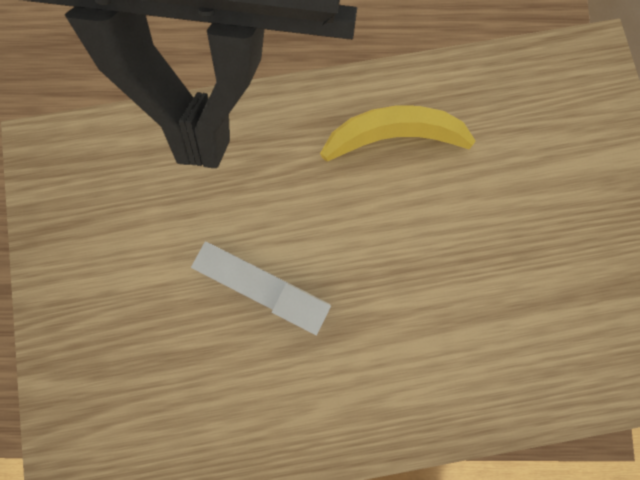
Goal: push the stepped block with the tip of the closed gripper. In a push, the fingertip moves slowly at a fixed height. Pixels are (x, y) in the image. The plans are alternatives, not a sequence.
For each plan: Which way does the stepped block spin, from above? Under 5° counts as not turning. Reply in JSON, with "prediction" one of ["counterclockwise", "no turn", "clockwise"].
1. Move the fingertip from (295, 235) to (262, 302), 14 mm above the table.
{"prediction": "counterclockwise"}
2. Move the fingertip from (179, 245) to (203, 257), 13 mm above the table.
{"prediction": "no turn"}
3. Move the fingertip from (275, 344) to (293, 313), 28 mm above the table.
{"prediction": "counterclockwise"}
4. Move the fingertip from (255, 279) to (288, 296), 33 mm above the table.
{"prediction": "no turn"}
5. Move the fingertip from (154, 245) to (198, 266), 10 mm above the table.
{"prediction": "no turn"}
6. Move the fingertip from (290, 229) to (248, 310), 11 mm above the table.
{"prediction": "counterclockwise"}
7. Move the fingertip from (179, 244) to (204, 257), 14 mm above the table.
{"prediction": "no turn"}
